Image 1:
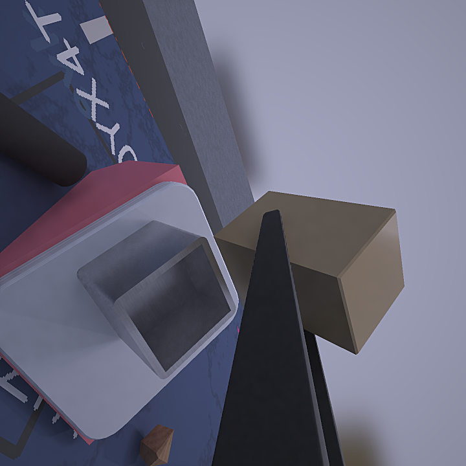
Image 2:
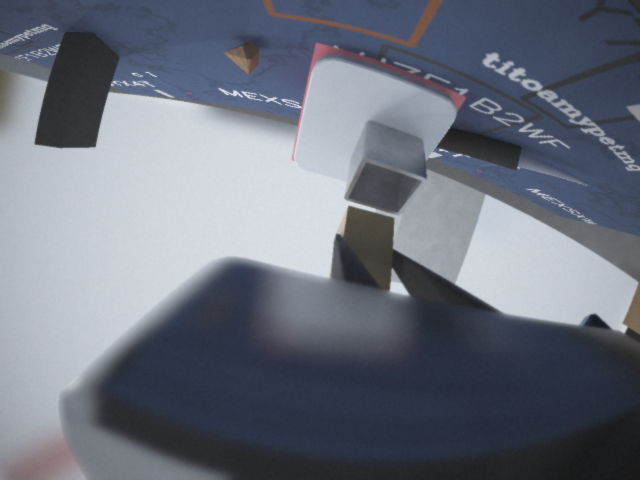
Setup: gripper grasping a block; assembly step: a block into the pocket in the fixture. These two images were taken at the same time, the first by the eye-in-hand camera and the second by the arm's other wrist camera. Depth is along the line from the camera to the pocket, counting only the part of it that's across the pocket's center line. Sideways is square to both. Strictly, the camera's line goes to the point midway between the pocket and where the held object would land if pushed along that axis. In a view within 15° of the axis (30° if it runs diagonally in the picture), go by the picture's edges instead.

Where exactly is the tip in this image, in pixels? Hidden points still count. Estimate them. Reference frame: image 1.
(254, 244)
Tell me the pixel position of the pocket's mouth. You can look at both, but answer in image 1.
(183, 308)
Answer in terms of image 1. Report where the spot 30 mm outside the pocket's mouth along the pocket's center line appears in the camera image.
(251, 351)
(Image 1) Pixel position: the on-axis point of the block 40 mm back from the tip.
(359, 277)
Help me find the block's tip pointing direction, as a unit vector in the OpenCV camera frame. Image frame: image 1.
[-0.66, -0.19, 0.73]
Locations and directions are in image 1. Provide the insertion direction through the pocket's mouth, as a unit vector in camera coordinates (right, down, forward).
[-0.66, -0.19, 0.73]
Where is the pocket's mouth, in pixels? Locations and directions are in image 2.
(383, 189)
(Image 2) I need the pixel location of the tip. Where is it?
(364, 223)
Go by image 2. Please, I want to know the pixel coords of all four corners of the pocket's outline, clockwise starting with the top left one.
(366, 162), (422, 181), (397, 212), (348, 198)
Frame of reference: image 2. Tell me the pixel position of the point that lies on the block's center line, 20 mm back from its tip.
(361, 253)
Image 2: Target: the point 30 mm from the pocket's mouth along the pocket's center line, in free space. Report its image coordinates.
(380, 241)
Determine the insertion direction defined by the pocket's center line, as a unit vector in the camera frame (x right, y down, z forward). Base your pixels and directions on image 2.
[0.18, -0.86, 0.49]
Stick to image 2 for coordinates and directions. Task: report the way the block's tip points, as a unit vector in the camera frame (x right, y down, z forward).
[0.18, -0.86, 0.49]
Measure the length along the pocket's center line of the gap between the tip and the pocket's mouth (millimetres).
0.1 mm
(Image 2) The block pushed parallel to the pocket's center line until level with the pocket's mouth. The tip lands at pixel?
(364, 223)
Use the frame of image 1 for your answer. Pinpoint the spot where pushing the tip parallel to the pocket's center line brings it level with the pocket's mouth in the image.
(253, 244)
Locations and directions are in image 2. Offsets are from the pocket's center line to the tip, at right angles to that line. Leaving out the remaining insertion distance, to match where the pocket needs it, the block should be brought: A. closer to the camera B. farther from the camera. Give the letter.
A
